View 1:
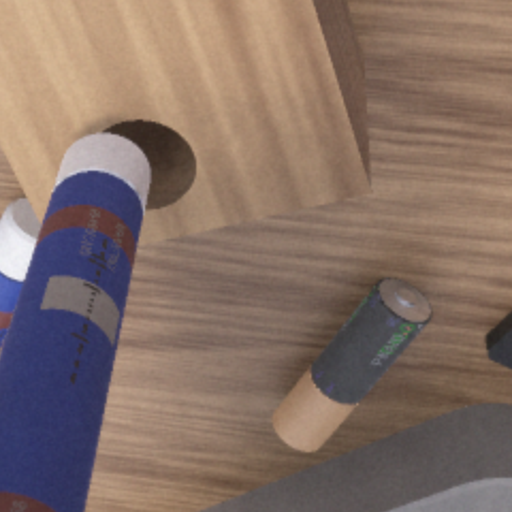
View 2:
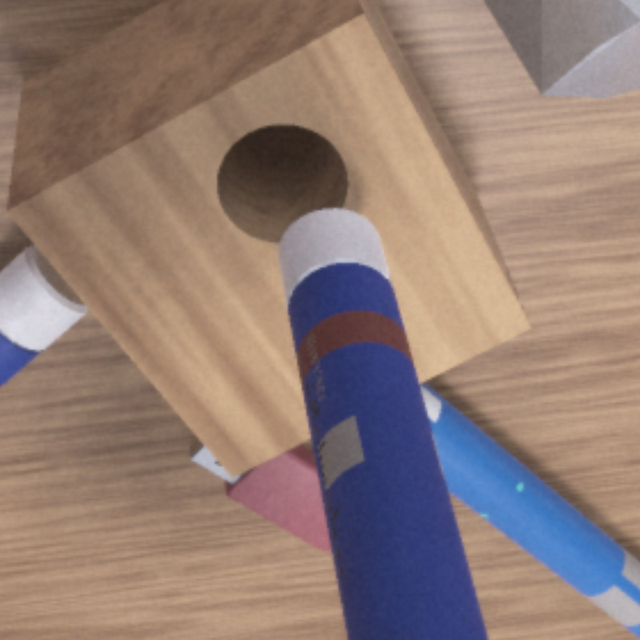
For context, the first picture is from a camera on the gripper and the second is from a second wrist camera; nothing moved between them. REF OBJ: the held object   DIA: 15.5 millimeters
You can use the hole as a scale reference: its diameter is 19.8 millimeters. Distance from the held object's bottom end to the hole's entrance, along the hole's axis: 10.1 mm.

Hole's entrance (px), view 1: [141, 166]
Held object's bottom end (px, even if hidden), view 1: [106, 170]
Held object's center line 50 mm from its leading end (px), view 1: [60, 347]
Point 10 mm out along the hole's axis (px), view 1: [135, 199]
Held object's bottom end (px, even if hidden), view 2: [329, 248]
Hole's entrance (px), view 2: [283, 185]
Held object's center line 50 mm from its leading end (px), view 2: [384, 490]
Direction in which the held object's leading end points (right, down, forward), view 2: [-0.21, -0.73, 0.65]
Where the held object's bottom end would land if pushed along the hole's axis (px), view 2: [321, 214]
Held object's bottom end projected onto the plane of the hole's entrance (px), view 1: [113, 137]
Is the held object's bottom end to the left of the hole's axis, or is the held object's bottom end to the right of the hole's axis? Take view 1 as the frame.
Left
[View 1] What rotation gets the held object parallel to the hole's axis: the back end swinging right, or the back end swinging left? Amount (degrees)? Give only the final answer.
Right, 1°
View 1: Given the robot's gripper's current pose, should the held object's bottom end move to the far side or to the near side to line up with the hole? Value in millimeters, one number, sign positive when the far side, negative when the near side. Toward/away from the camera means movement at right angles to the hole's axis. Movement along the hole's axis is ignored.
+5
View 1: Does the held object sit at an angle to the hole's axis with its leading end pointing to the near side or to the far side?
Far side
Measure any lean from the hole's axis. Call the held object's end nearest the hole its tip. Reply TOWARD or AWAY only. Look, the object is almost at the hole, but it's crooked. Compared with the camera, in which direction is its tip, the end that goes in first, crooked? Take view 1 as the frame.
AWAY
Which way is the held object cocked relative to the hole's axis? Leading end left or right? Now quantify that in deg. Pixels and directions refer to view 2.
0°
